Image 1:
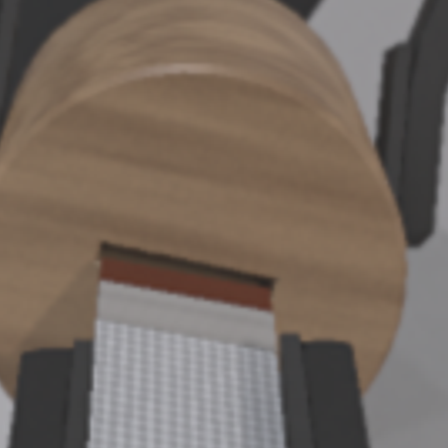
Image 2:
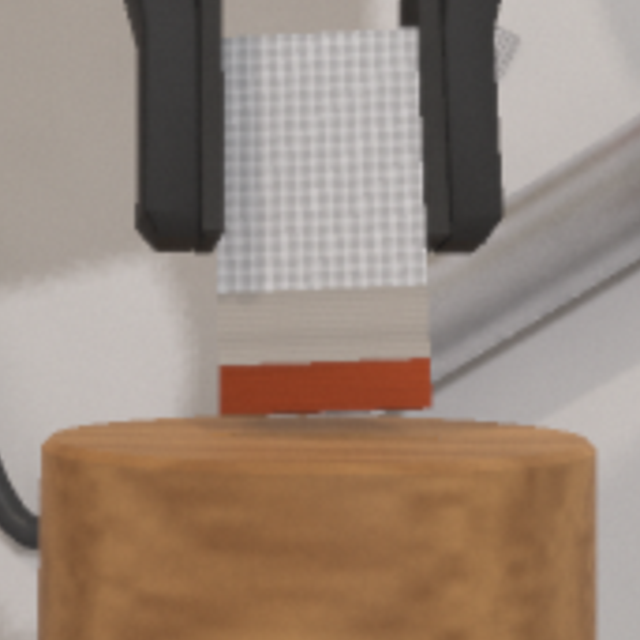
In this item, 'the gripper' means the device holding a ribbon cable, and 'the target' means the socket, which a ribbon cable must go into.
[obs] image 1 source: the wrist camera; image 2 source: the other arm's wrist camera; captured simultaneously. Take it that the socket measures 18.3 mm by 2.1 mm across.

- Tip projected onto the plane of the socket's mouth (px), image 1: [185, 270]
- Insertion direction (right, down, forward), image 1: [-0.04, -0.15, 0.99]
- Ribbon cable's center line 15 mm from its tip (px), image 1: [187, 372]
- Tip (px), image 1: [185, 278]
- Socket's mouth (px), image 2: [323, 436]
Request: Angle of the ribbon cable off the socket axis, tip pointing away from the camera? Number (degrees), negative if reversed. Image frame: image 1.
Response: -11
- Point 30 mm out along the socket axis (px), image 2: [326, 67]
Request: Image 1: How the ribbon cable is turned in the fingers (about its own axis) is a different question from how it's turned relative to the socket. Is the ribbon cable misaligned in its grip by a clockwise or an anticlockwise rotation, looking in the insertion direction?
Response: Clockwise
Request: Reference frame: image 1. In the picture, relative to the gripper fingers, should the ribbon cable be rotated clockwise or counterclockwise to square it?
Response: It should be rotated counterclockwise.
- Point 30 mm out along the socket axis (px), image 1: [189, 414]
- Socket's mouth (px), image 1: [186, 271]
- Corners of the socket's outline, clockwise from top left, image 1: [101, 242], [276, 280], [271, 299], [96, 261]
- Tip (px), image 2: [325, 412]
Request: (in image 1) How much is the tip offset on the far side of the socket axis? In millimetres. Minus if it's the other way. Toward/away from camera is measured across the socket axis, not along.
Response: 0
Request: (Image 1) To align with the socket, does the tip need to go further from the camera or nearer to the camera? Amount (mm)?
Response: 0 mm
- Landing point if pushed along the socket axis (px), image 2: [325, 436]
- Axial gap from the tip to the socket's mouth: 2 mm
